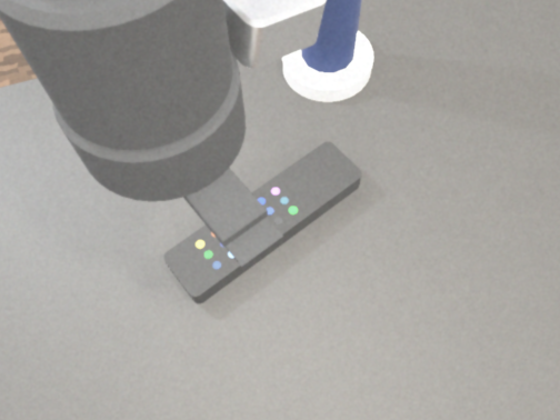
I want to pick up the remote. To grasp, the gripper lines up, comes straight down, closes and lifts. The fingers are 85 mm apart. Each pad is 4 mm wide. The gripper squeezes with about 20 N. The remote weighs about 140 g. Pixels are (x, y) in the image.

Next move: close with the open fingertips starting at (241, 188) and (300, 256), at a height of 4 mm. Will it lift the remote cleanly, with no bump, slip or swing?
Yes.
